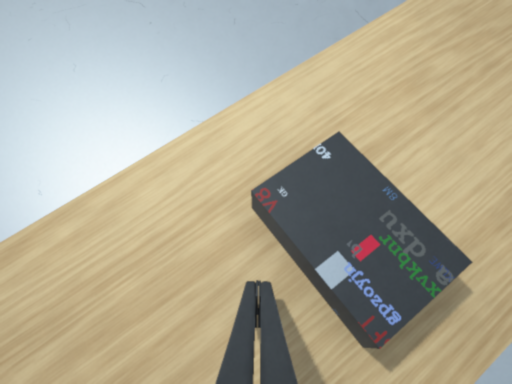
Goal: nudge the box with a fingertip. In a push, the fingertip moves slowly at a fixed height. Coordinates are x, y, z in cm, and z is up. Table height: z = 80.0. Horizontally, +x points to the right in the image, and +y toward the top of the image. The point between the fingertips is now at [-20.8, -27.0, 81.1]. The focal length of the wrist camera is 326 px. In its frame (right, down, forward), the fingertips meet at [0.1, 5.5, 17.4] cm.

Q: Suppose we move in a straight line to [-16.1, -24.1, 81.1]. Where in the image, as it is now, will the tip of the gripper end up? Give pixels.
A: [340, 241]

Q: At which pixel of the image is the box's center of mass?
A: [349, 232]

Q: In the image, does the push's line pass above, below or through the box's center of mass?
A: Through it

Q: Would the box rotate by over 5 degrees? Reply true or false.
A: false
